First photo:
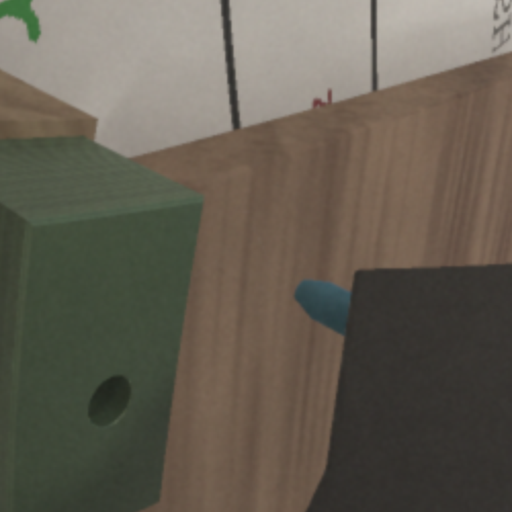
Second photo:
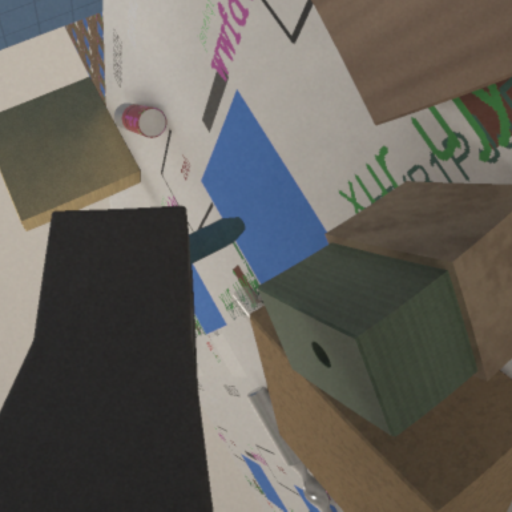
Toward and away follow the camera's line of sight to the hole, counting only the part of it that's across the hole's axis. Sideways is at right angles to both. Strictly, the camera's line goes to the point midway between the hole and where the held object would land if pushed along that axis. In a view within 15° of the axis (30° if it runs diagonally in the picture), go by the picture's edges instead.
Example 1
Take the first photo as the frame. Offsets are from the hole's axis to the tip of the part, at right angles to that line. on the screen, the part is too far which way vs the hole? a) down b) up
b
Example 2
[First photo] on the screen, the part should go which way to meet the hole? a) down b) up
a
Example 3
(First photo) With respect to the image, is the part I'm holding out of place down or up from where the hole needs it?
up
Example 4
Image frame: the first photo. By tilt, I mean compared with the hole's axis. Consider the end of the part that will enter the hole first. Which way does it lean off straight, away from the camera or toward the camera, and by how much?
Toward the camera, 4°
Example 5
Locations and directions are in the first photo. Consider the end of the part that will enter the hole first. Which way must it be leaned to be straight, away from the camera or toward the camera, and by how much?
Away from the camera, 4°
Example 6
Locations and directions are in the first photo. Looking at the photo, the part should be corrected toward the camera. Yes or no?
Yes
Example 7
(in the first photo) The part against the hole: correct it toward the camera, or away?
toward the camera
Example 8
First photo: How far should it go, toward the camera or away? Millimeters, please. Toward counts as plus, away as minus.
+18.0 mm
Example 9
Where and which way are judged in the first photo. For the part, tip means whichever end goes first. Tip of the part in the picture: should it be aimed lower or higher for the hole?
lower
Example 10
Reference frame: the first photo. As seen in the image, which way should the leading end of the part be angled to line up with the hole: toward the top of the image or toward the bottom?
bottom
